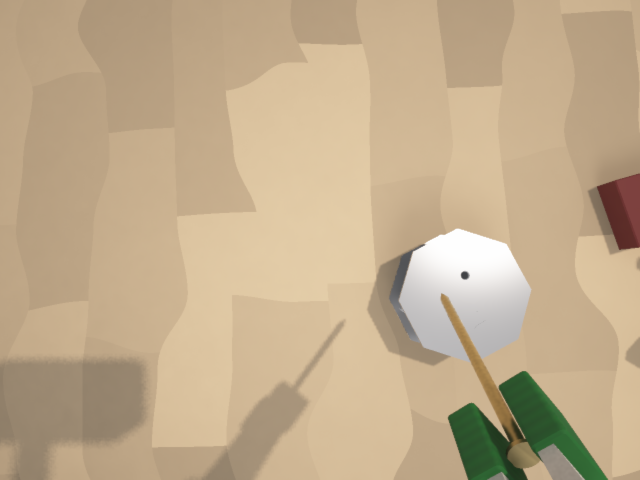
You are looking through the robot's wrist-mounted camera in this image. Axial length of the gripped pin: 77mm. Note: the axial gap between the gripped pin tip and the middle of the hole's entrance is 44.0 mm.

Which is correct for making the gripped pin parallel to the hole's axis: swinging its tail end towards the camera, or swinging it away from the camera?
Away
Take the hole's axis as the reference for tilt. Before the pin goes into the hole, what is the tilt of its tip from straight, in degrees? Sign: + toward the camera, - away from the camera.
-4°
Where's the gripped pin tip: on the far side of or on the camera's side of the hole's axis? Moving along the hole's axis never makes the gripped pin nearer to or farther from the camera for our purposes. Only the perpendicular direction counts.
Camera's side
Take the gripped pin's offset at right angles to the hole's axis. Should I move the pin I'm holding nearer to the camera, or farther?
I should move it farther.
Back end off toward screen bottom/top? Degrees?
Toward screen bottom, 25°
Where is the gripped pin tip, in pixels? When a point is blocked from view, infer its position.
(441, 293)
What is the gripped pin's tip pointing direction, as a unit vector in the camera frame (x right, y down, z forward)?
[0.05, -0.33, 0.94]
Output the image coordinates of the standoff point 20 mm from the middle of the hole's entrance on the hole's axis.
(481, 274)
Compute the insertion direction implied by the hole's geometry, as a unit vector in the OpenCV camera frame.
[-0.02, 0.10, 0.99]
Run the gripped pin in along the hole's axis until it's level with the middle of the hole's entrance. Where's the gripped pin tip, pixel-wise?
(414, 291)
